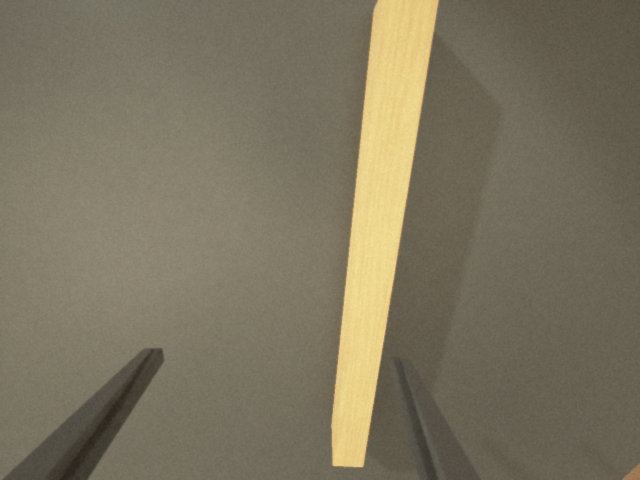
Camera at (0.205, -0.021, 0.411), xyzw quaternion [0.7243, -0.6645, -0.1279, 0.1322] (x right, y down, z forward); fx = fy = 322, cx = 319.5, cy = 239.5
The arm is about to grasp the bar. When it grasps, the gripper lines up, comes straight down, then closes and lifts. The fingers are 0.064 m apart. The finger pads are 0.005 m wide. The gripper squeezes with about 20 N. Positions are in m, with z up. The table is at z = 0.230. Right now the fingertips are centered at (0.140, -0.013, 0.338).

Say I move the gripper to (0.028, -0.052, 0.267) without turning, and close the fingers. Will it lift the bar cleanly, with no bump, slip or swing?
No

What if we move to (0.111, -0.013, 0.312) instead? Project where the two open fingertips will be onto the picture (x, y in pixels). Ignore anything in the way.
(201, 366) and (365, 373)

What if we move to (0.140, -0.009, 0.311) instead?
(187, 300) and (364, 307)

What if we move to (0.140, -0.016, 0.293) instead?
(220, 278) and (374, 284)

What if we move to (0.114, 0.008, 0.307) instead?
(150, 348) and (310, 354)

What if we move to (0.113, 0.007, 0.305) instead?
(158, 347) and (315, 354)
